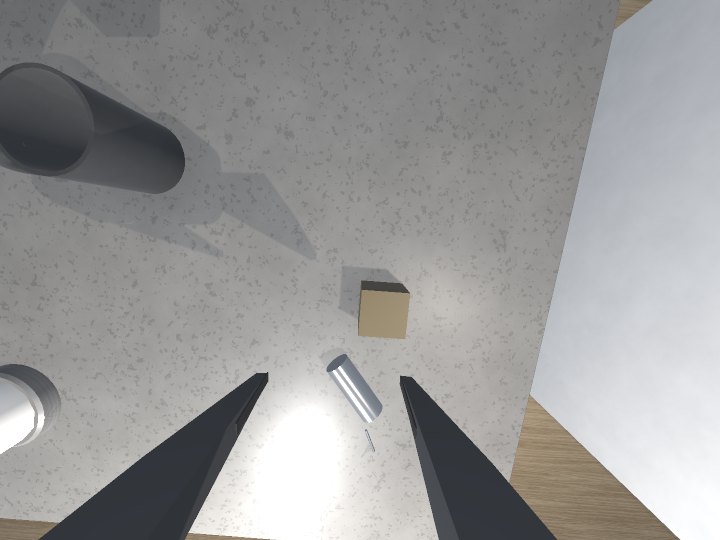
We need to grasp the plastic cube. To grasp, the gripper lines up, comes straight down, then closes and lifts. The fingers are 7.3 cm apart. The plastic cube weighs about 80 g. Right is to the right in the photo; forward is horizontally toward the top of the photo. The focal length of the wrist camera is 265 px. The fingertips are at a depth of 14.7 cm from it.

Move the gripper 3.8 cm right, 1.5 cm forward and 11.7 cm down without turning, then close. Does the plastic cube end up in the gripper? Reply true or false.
true
